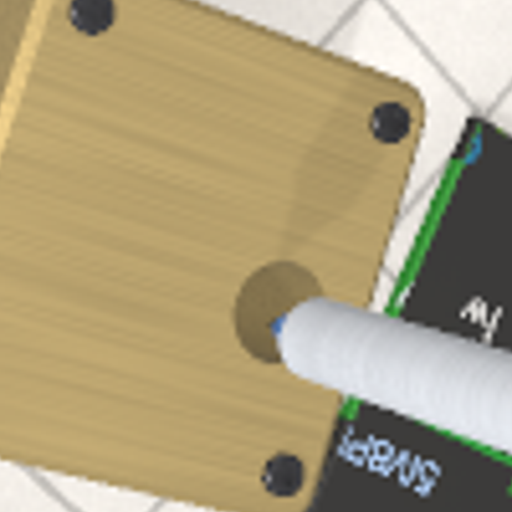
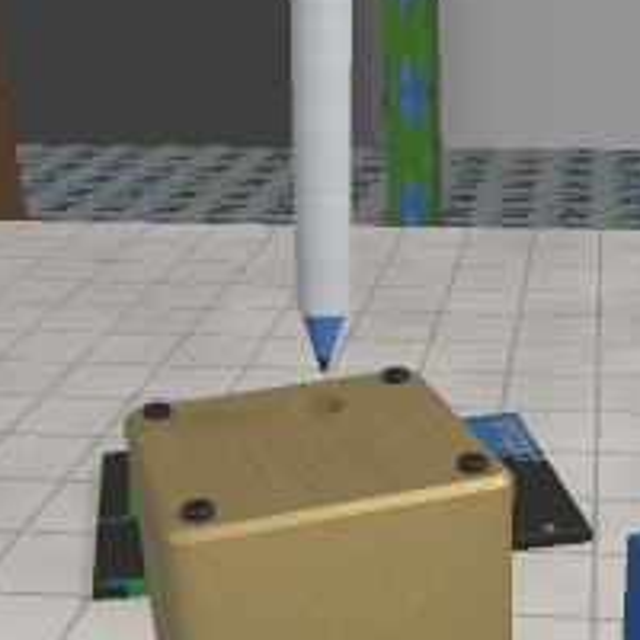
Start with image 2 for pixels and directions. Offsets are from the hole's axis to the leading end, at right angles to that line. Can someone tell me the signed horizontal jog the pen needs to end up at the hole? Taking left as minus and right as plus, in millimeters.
-2.7 mm
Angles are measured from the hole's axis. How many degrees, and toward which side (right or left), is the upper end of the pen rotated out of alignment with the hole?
3.2° to the right
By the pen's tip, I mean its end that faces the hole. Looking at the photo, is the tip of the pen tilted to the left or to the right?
To the left.
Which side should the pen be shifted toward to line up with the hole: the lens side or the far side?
the far side
